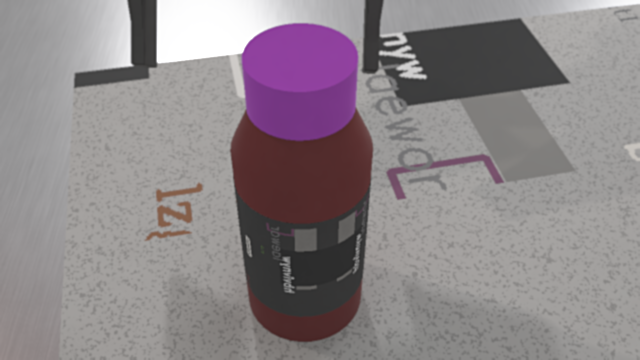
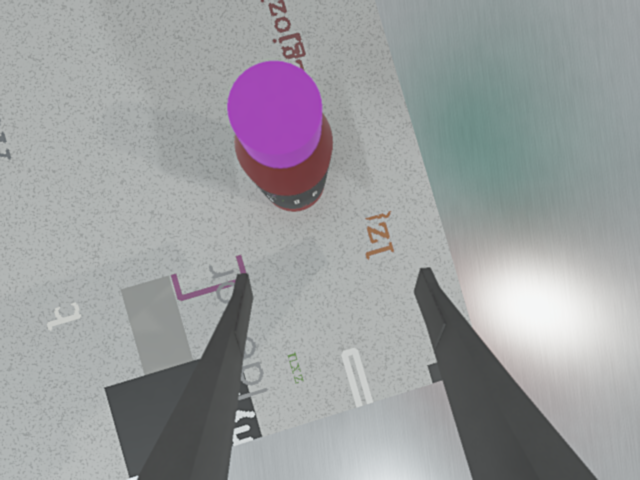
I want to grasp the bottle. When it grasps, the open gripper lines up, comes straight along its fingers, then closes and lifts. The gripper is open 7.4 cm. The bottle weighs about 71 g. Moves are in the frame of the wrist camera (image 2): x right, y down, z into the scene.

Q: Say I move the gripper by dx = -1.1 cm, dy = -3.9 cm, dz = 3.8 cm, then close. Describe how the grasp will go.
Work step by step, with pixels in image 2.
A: Open fingertips: [247, 207] and [377, 203]
Their height above the table: 1.4 cm
Way in: clear.
The fingers overlap it by 1.1 cm from their tips.
They meet a corner or a slope.
That's too steep for friction to hold.
Answer: It slips out as the fingers close.

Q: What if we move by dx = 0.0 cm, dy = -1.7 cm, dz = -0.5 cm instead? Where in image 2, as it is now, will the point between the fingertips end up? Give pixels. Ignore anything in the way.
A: [334, 244]

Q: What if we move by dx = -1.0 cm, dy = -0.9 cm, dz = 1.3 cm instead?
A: [312, 260]

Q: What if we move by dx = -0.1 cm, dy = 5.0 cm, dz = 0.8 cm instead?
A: [330, 385]

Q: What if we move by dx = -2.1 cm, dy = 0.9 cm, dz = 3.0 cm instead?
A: [292, 291]
